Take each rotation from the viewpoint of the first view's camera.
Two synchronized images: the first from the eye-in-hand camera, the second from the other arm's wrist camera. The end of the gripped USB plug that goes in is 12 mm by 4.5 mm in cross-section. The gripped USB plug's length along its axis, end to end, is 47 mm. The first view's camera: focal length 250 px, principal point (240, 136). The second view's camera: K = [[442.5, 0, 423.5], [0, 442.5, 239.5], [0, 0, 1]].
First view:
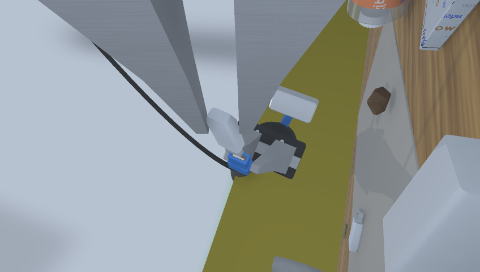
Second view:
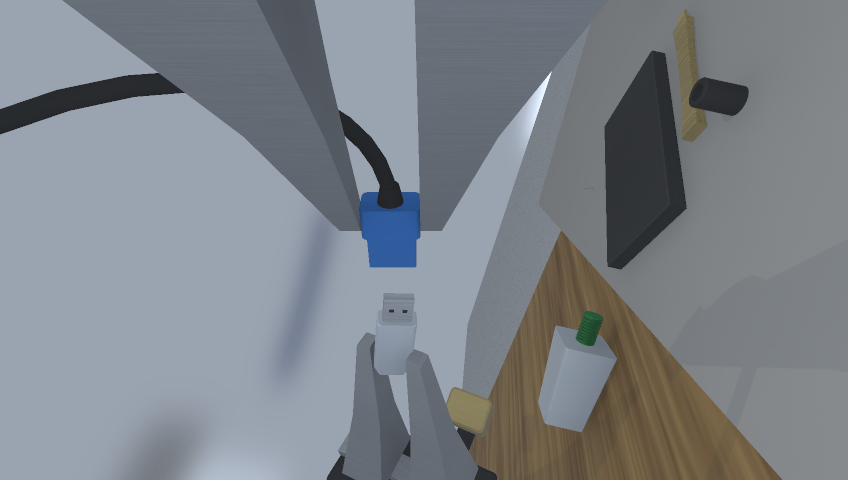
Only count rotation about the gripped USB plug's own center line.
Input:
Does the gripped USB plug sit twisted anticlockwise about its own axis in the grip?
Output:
No
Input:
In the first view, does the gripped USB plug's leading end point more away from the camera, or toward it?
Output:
Away
